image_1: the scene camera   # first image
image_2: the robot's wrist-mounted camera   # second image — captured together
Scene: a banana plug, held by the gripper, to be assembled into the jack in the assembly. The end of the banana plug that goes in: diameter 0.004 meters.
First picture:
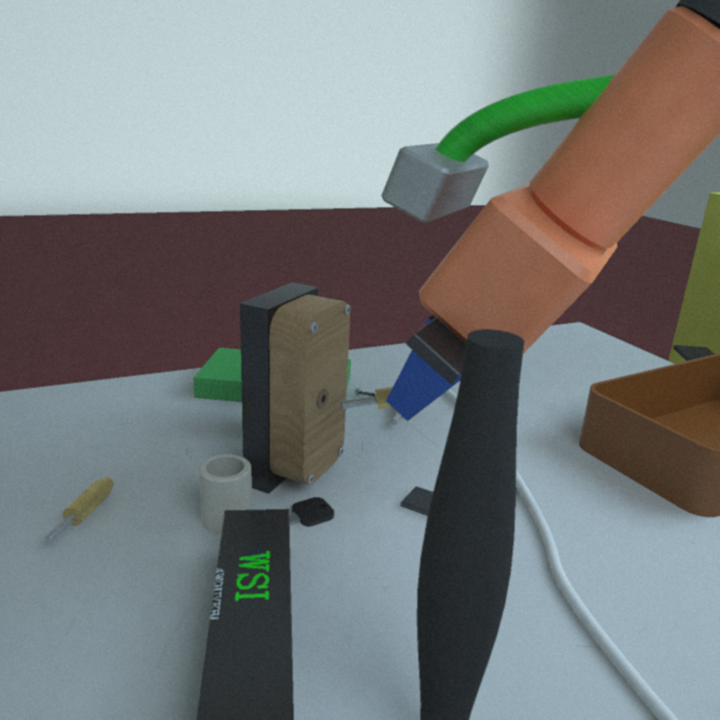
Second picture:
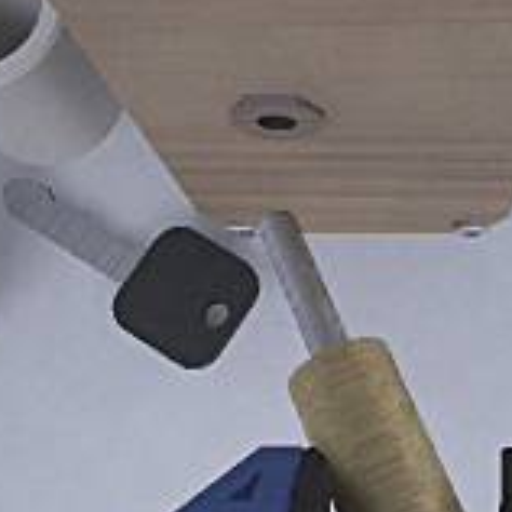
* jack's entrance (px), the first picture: (323, 398)
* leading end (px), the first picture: (341, 405)
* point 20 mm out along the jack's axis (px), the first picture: (358, 408)
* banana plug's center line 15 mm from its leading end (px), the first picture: (371, 400)
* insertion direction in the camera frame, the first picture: [-0.89, -0.21, 0.40]
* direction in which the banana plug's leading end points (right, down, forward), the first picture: [-0.98, 0.17, 0.10]
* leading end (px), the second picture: (275, 219)
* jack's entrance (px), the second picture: (276, 122)
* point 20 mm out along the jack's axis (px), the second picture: (267, 308)
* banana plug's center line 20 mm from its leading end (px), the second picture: (346, 386)
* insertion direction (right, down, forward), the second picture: [0.00, -0.94, 0.34]
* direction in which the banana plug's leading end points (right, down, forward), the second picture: [-0.41, -0.75, 0.53]
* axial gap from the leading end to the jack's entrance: 1.05 cm
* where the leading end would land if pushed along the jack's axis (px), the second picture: (279, 125)
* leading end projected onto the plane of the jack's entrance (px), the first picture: (323, 400)
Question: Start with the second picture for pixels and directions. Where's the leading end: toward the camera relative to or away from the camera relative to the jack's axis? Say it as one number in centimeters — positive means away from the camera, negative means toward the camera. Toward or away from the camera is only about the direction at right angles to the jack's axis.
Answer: 0.09
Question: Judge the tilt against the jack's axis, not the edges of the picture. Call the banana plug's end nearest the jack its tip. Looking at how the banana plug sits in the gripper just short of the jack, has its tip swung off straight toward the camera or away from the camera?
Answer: Its tip has swung 18.9° away from the camera.
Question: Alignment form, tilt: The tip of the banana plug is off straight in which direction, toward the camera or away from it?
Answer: The tip is off straight by 18.9° away from the camera.
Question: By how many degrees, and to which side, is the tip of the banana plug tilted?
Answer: 21.4° to the left
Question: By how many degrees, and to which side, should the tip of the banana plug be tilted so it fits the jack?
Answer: 21.4° to the right
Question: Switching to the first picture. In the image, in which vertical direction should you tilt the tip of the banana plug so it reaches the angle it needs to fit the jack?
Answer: Up
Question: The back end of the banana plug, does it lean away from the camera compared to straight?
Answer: Yes
